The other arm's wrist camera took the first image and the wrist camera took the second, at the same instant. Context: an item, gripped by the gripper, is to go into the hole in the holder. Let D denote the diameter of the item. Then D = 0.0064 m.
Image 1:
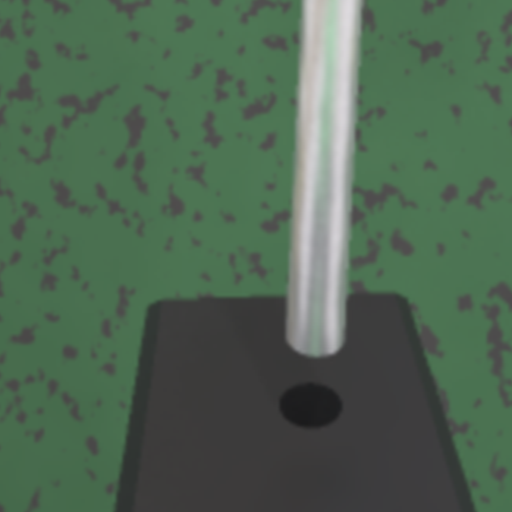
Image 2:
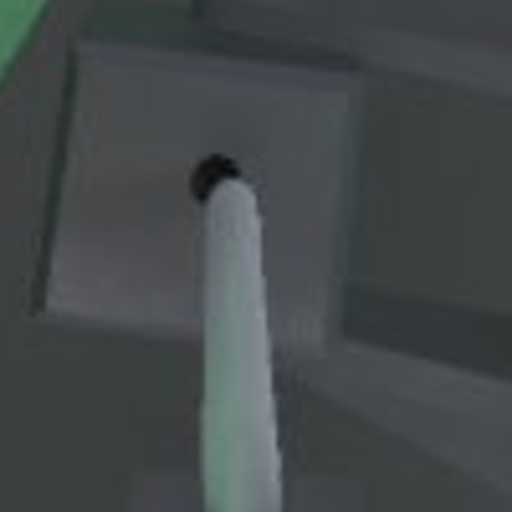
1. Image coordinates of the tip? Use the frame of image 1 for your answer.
(314, 336)

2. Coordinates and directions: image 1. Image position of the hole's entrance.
(310, 404)

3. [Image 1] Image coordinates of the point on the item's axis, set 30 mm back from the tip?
(328, 69)

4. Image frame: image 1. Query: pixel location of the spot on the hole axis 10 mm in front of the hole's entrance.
(311, 319)

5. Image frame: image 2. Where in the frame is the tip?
(231, 206)

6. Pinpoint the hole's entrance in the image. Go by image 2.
(216, 182)

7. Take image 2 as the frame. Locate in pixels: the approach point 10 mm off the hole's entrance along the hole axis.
(213, 206)

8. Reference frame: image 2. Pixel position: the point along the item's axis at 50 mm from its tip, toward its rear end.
(236, 355)

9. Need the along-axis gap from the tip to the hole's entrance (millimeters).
9.6 mm

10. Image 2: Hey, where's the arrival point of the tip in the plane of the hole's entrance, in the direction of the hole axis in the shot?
(233, 183)

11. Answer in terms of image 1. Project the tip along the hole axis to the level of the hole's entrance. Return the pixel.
(314, 420)

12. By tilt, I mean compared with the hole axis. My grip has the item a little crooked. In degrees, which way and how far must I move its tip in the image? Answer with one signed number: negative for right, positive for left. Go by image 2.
-2°
